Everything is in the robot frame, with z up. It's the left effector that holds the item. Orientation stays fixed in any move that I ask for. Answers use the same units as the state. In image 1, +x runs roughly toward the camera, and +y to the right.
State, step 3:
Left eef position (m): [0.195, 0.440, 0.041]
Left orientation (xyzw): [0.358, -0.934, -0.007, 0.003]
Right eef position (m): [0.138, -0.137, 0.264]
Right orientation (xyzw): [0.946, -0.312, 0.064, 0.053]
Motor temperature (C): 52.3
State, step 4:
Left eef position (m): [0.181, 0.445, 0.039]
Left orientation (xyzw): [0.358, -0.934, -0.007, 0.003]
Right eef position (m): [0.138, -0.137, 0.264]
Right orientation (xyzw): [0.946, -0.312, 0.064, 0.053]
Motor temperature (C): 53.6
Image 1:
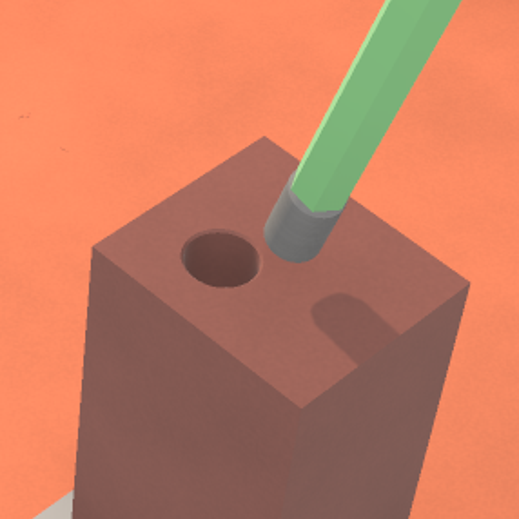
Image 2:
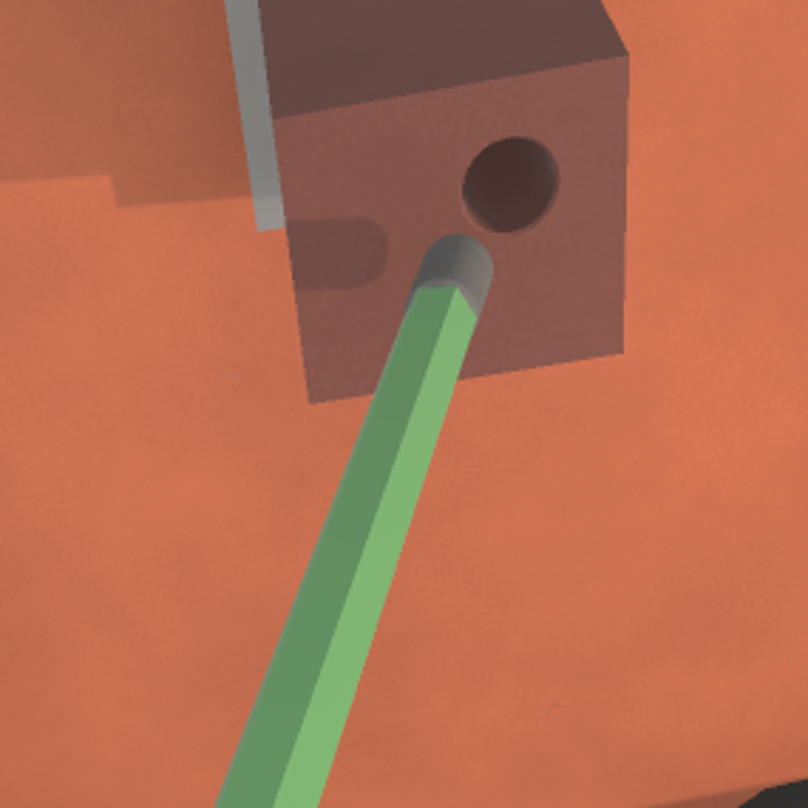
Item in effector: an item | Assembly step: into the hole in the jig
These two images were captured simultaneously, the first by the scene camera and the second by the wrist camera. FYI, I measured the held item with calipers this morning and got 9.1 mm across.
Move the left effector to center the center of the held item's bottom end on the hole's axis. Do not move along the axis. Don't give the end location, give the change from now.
[0.001, -0.010, 0.000]
